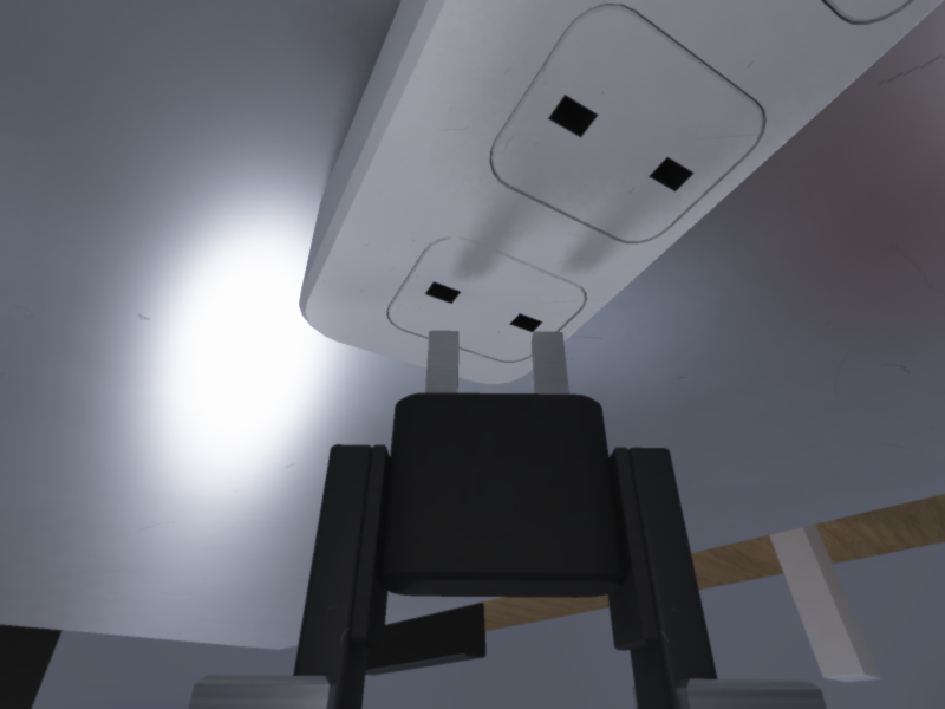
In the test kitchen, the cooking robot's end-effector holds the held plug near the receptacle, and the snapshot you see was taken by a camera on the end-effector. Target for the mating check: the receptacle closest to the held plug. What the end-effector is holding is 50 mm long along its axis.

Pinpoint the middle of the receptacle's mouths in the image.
(486, 308)

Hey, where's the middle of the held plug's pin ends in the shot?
(495, 335)

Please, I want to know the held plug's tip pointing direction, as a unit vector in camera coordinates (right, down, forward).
[0.01, -0.84, 0.54]

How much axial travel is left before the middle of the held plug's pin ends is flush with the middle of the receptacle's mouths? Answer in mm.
8.5 mm

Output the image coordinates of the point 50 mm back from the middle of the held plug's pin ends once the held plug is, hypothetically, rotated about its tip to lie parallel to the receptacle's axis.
(515, 581)

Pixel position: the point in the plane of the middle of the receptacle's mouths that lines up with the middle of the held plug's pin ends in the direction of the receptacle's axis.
(493, 305)

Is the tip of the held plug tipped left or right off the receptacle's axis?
Right

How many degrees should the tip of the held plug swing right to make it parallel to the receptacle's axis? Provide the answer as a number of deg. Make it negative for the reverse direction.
-3

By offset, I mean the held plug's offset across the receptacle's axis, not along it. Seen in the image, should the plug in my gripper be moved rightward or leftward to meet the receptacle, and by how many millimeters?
Leftward, 1.6 mm

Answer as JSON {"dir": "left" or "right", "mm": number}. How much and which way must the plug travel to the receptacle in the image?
{"dir": "left", "mm": 1.6}

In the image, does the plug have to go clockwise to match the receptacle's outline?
Yes.

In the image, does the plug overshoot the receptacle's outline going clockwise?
No.

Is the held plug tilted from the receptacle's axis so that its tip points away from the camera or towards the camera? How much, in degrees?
Towards, 4°

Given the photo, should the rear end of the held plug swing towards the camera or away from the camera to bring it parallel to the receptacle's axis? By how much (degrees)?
Towards, 4°

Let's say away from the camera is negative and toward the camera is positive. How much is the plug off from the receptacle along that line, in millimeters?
+0.8 mm
